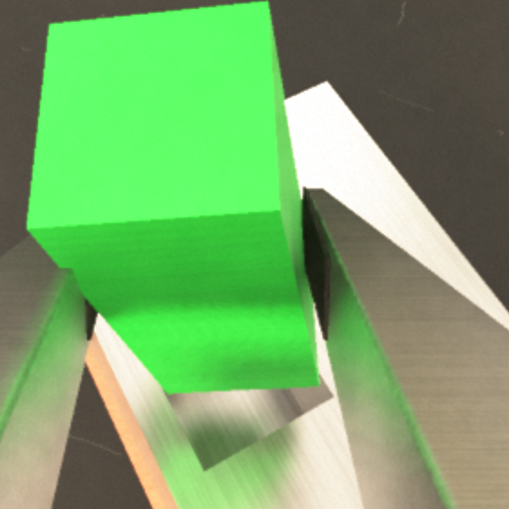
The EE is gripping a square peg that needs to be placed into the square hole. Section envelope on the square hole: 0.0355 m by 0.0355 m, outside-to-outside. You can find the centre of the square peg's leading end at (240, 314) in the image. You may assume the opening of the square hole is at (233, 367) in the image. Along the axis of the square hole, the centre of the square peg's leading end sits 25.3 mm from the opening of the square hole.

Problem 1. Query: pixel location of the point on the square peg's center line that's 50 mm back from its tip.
(203, 226)

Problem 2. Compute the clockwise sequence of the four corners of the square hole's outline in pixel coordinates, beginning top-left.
(137, 338), (259, 276), (334, 397), (204, 471)

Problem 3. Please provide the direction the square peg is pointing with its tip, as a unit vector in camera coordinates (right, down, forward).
[0.16, 0.53, 0.83]

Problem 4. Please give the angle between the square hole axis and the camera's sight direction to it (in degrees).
20°

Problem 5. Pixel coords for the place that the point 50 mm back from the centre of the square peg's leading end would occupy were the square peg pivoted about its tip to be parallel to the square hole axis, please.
(248, 202)

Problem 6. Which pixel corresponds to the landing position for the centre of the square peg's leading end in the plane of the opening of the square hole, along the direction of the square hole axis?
(237, 355)

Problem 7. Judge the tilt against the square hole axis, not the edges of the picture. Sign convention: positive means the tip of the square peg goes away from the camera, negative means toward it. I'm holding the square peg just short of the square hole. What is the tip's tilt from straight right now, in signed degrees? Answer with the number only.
6

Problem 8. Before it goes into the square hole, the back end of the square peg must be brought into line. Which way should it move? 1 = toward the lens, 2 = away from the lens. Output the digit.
2

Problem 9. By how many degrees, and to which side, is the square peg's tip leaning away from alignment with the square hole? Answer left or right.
9 degrees, right

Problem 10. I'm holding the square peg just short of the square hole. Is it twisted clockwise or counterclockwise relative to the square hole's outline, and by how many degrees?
Clockwise, 28 degrees.

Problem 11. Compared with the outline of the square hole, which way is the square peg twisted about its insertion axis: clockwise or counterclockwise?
It's twisted clockwise.

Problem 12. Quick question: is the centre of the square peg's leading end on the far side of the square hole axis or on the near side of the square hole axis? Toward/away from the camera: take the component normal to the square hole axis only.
far side

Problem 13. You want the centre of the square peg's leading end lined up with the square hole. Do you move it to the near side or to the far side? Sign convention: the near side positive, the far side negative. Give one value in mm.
3.0

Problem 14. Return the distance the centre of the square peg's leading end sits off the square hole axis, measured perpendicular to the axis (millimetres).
3.1 mm

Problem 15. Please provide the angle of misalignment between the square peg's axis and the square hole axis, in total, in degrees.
11°
